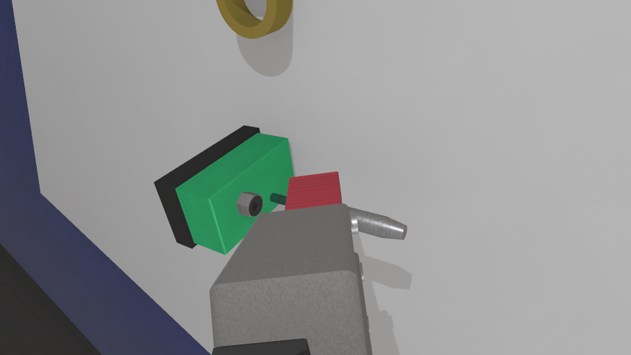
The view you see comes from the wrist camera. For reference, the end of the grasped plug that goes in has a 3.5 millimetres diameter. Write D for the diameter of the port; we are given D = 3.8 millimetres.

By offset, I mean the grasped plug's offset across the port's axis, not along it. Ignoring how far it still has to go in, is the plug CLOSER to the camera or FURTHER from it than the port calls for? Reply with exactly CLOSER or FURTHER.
FURTHER

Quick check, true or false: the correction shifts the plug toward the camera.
True

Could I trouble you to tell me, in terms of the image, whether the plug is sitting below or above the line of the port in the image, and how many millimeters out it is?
Above, 5 mm
